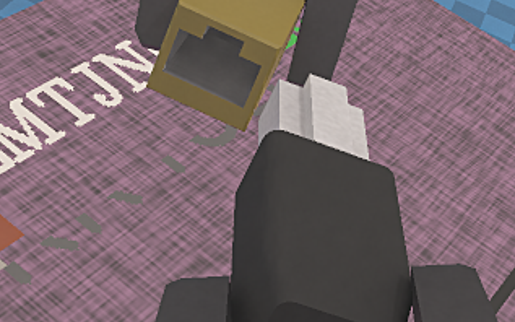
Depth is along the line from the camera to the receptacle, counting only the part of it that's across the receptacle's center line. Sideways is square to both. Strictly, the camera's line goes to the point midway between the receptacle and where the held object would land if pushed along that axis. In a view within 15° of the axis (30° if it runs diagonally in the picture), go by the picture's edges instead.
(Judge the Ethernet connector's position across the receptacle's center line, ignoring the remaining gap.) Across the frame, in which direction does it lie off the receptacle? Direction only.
right
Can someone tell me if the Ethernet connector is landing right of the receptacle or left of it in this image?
It's landing right of it.
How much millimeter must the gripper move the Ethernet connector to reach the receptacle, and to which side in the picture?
14.2 mm to the left
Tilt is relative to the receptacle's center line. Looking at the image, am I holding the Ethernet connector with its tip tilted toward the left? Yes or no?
Yes
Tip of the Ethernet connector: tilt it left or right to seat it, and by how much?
Right by 13°
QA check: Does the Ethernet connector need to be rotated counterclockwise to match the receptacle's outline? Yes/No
Yes
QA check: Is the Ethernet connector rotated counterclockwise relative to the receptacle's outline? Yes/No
No
